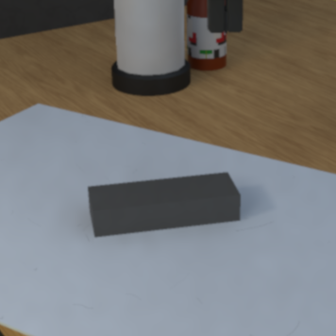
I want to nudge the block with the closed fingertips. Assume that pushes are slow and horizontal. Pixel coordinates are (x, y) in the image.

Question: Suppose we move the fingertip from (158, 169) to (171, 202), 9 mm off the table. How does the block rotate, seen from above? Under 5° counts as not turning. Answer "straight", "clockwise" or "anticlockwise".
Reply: clockwise
